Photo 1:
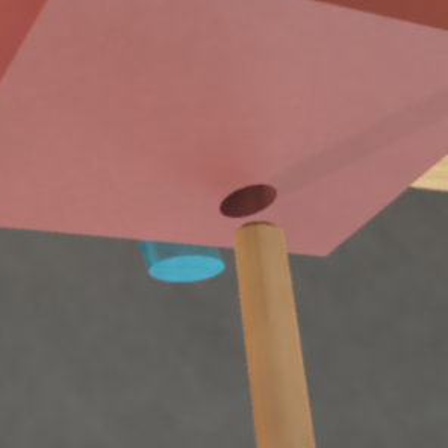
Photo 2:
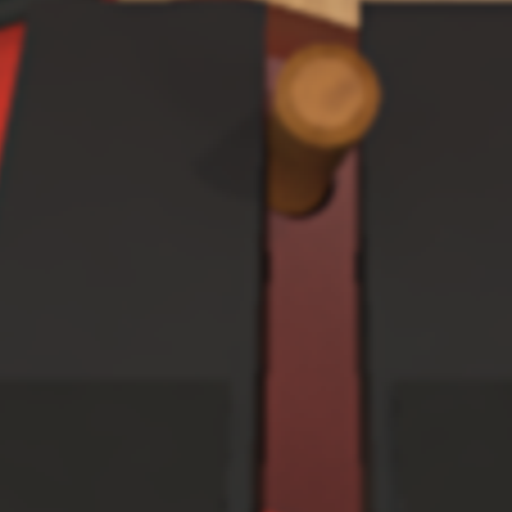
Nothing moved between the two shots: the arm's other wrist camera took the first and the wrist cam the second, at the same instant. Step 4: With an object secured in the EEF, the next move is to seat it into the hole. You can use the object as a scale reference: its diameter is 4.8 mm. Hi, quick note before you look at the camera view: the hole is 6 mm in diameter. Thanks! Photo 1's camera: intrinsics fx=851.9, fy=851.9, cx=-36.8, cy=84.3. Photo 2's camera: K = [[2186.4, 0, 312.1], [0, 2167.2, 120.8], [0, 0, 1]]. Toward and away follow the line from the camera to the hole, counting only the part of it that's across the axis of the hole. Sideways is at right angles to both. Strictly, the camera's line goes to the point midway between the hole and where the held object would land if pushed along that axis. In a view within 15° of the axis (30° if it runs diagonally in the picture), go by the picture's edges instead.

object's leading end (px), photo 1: (257, 226)
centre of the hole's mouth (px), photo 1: (248, 201)
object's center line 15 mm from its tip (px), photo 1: (277, 381)
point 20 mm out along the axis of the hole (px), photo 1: (331, 391)
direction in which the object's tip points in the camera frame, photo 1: [0.06, -0.85, 0.52]
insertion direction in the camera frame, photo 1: [-0.14, -0.74, 0.66]
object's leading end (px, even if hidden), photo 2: (291, 182)
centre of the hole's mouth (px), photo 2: (297, 180)
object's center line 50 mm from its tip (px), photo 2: (319, 113)
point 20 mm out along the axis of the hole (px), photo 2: (250, 219)
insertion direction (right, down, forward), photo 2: [0.15, -0.10, 0.98]
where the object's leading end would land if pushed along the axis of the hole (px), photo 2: (298, 177)
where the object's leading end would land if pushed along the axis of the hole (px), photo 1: (246, 202)

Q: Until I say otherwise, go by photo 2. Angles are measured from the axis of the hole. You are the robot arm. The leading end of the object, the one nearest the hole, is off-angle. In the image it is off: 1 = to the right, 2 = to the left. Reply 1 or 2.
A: 2

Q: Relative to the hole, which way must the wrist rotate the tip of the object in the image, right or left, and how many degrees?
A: Right, 10 degrees

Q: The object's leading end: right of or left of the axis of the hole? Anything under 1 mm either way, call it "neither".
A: neither

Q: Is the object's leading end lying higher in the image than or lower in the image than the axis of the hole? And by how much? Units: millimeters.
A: higher, 0.2 mm

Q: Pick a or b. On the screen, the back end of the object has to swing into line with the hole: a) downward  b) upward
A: a

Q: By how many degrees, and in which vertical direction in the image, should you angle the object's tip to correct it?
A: 12° up
